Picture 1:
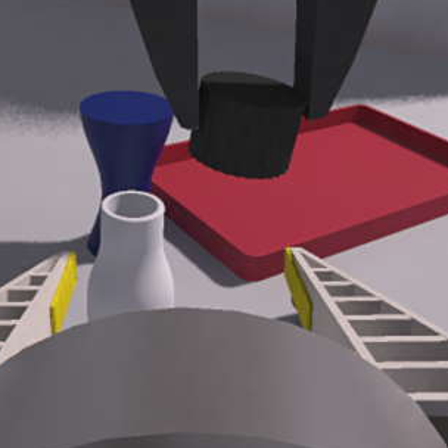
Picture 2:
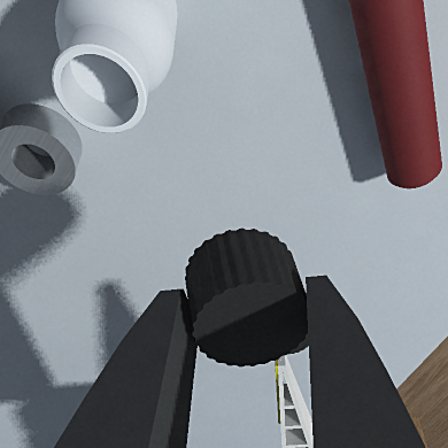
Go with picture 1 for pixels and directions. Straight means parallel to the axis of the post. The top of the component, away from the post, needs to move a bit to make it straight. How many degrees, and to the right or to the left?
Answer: 7° to the left
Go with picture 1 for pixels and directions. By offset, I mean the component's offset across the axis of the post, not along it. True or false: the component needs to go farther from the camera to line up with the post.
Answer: True
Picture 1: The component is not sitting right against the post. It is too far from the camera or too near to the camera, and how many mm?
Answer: Too near to the camera, by 30.1 mm.
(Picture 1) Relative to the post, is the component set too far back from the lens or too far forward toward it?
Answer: Too far forward toward the lens, 30.1 mm.
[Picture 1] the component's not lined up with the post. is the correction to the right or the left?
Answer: to the left
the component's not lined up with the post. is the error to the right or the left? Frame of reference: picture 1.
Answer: to the right
